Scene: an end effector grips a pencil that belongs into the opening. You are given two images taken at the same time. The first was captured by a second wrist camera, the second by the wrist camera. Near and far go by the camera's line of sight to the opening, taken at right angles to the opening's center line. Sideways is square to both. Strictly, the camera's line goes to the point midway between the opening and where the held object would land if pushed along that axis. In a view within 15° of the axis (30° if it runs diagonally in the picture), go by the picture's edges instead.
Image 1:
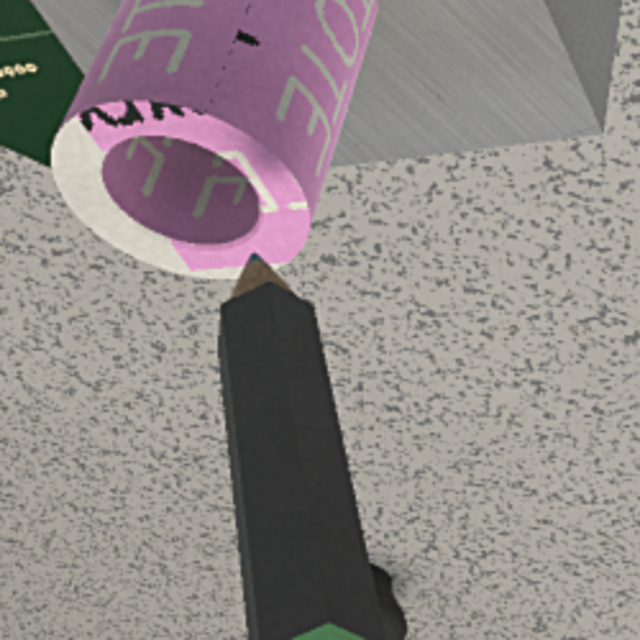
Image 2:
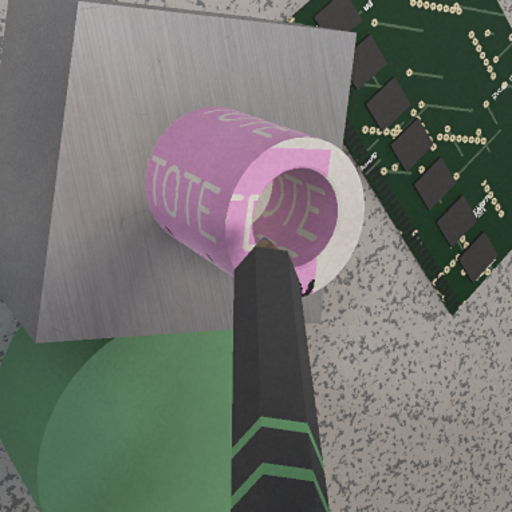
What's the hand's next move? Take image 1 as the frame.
Tilt the pencil's back end 13.5° left and 26.7° away from the camera, pivoting on its leading end. Move the pencil 8.4 mm left and 7.9 mm away from the camera. Then slide it straight in.
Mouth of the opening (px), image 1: (178, 195)
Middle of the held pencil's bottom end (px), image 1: (254, 256)
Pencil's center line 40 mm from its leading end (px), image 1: (308, 598)
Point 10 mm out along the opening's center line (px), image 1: (145, 279)
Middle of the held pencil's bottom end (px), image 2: (264, 239)
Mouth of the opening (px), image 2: (297, 218)
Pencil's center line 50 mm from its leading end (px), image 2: (279, 482)
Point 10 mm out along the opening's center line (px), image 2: (334, 236)
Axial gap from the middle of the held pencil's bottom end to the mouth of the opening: 9.1 mm
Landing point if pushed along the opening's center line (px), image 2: (233, 222)
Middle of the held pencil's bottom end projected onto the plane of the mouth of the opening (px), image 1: (280, 178)
